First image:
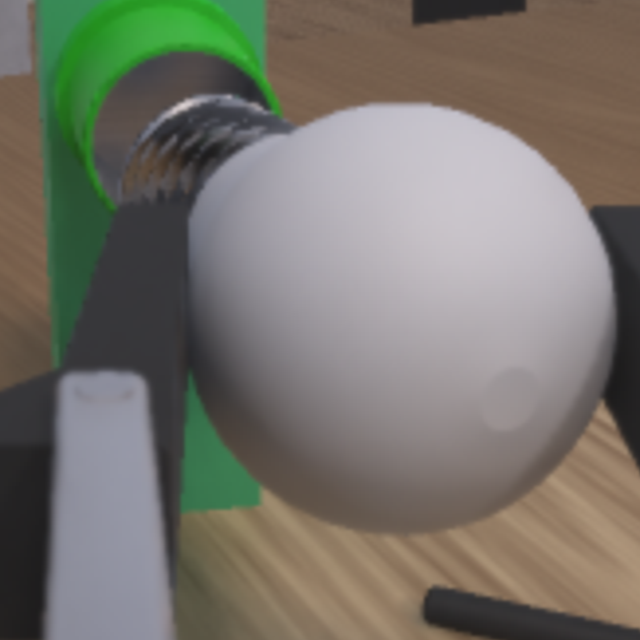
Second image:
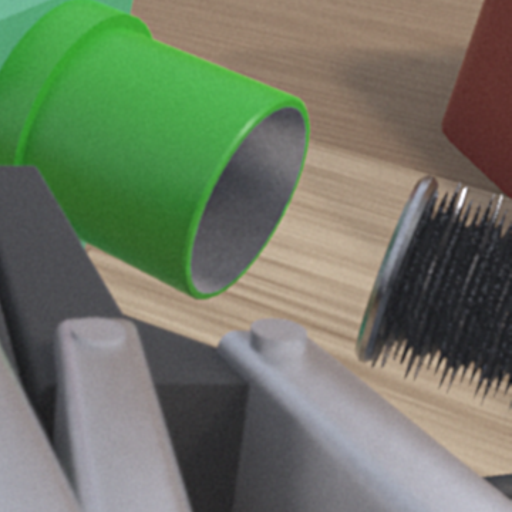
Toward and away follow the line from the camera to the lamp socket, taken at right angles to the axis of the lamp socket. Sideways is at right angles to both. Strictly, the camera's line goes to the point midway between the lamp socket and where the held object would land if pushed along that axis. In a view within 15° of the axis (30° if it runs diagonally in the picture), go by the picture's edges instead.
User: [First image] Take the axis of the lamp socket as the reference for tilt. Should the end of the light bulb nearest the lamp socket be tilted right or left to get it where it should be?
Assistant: right
